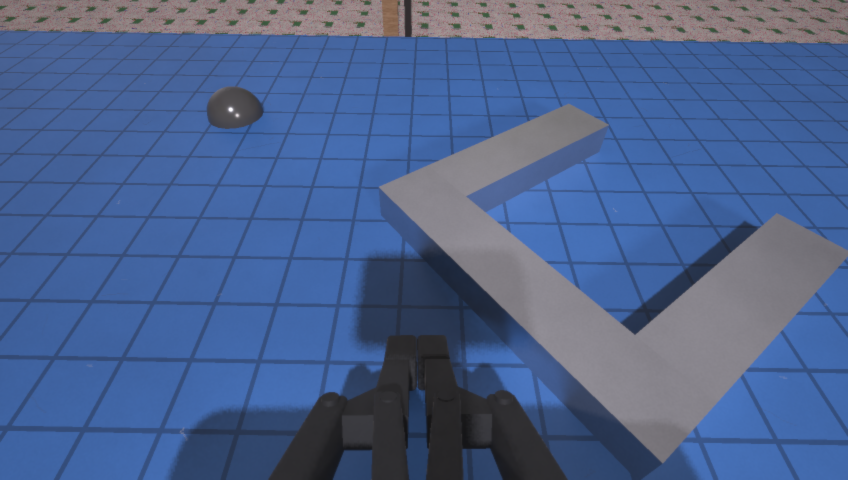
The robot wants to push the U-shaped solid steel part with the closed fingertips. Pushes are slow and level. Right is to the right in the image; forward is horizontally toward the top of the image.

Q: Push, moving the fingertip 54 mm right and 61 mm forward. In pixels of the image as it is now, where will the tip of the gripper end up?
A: [535, 233]

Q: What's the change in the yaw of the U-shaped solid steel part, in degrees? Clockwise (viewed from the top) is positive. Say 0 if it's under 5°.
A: 11
